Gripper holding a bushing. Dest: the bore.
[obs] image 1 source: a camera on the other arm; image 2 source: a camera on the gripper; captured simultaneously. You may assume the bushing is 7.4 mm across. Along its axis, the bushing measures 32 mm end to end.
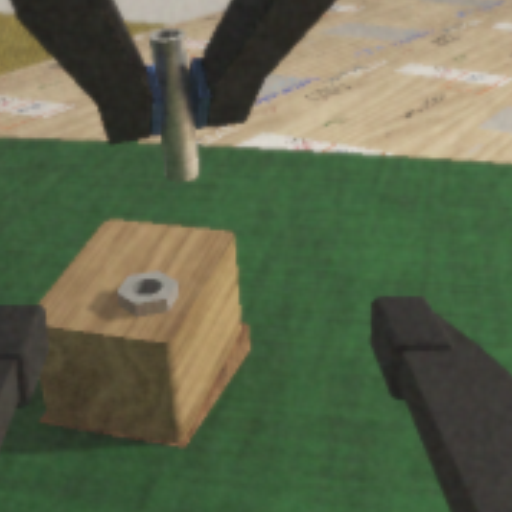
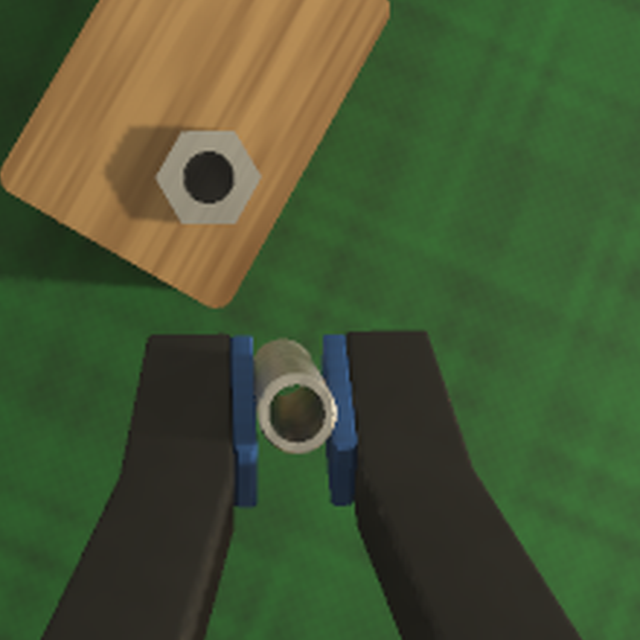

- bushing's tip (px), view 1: (182, 174)
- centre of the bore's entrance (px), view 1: (147, 286)
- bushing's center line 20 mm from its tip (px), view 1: (172, 87)
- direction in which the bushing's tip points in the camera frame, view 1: [0.08, 0.83, 0.55]
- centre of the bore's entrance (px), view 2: (208, 177)
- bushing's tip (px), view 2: (282, 371)
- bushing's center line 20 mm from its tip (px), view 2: (290, 395)
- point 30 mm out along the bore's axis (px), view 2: (207, 175)
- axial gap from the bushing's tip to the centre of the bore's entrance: 0.0410 m
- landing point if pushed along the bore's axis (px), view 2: (268, 335)
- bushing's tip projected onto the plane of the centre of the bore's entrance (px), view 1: (197, 331)
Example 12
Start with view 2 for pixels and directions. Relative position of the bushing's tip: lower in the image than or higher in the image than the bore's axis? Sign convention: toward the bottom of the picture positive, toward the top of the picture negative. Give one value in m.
0.0226
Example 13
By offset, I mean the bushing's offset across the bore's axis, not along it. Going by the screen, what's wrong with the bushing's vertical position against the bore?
It's low
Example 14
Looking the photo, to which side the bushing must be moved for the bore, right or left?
Left
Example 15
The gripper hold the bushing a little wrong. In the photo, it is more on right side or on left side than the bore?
Right side
